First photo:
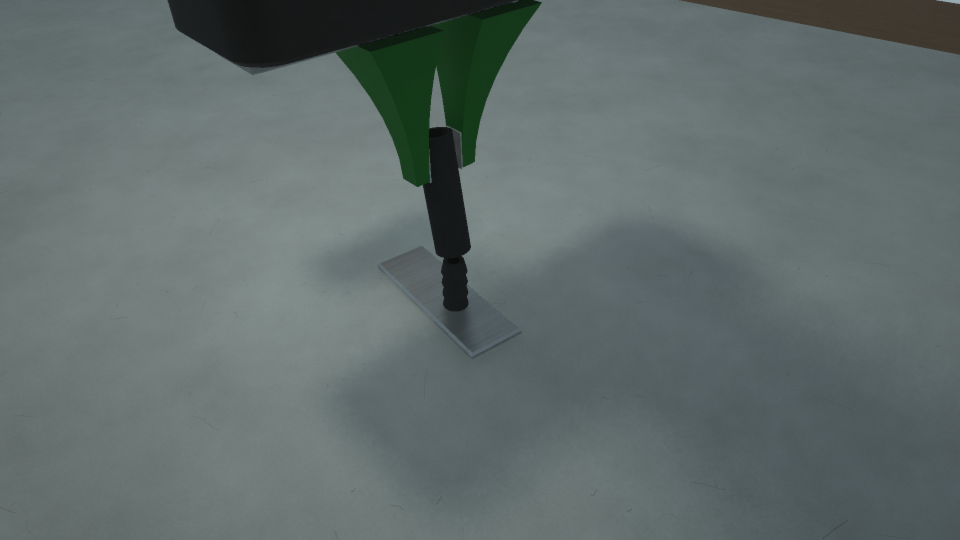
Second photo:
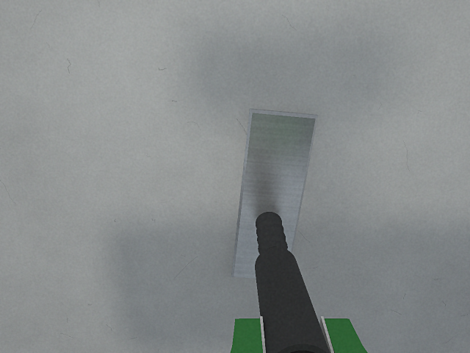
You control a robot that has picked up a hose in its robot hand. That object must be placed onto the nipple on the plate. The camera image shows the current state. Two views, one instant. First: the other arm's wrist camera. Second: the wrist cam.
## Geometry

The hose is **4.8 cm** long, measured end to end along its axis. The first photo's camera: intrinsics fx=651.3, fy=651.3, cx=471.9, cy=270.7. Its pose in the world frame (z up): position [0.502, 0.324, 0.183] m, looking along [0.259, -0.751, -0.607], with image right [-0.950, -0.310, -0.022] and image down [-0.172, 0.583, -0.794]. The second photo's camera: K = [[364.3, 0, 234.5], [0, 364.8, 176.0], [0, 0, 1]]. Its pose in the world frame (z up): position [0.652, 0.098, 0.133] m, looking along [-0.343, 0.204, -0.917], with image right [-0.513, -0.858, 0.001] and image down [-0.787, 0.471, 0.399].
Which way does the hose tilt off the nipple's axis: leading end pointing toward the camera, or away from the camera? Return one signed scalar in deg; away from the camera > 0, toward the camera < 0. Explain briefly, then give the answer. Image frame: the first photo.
If it were straight, the hose would be seen about 55° from end-on
It's seen about 63° from end-on
Its back end leans 63 - 55 = 8° away from the camera, so its leading end points toward the camera
=> -8
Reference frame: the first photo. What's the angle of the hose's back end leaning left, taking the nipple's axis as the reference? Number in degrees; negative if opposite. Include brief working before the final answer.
Leading end at (453, 249)
30 mm back along its center line: (441, 180)
If it were straight, that would be at (450, 184)
The difference has a component of 8.9 px left
At about 2.66 px/mm, that's 8.9 / 2.66 = 3.3 mm
Its back end leans asin(3.3 / 30) = 6° that way, so its leading end points right
=> 6
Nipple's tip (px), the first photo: (453, 260)
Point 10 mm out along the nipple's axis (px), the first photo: (452, 239)
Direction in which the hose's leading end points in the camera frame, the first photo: [0.14, 0.86, 0.49]
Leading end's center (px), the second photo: (275, 266)
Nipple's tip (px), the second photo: (274, 256)
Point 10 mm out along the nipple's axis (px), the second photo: (277, 275)
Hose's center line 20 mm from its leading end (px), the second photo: (283, 298)
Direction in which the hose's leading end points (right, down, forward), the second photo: [0.00, -0.23, 0.97]
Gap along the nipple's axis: 5.2 mm
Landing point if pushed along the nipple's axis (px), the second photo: (274, 257)
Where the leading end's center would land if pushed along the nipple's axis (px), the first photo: (453, 260)
